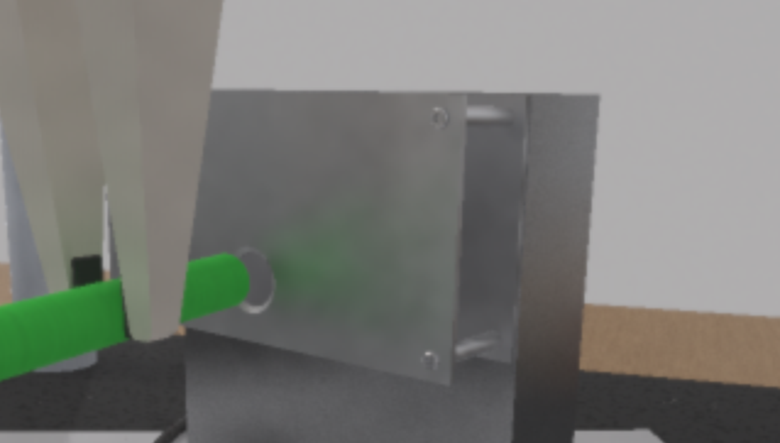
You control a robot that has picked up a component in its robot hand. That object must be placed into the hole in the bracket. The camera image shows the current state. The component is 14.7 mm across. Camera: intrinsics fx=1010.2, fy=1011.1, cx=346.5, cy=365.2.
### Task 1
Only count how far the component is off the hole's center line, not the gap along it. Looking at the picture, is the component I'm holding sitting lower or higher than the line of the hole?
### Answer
higher
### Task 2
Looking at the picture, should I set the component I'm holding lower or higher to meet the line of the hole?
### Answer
lower
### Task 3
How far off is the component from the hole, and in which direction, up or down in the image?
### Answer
1.1 mm up
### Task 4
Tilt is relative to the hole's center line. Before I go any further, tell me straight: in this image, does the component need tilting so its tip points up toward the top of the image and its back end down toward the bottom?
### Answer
No
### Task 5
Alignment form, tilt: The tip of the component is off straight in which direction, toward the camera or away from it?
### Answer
The tip is off straight by 11.5° away from the camera.
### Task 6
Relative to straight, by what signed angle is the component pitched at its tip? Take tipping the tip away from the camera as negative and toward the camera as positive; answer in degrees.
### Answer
-11.5°
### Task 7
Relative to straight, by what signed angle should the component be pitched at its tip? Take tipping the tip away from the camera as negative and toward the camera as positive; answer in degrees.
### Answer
+11.5°
